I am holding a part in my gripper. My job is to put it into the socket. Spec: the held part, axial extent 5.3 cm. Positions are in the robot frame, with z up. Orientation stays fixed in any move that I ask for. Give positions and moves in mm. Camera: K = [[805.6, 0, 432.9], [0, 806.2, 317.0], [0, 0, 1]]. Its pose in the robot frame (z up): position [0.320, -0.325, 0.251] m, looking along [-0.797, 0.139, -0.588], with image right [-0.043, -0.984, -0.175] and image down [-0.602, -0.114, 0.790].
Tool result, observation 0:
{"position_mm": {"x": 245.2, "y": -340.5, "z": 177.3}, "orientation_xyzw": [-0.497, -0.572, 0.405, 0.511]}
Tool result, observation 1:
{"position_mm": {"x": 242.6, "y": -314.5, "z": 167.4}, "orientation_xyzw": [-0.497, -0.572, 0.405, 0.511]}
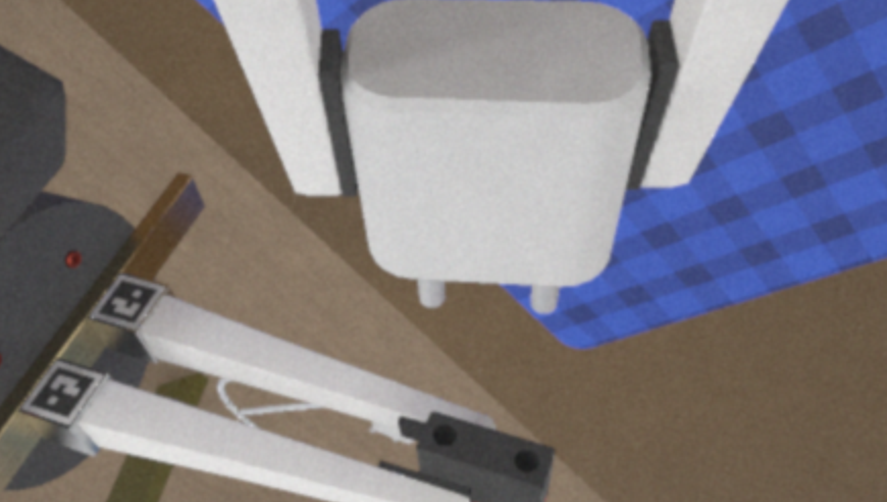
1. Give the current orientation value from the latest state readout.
[-0.497, -0.572, 0.405, 0.511]

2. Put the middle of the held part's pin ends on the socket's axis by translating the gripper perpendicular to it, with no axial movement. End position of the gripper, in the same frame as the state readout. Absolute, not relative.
{"x": 242.5, "y": -314.6, "z": 170.0}

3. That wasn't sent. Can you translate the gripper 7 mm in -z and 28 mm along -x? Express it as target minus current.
{"x": -28.0, "y": 0.0, "z": -7.0}
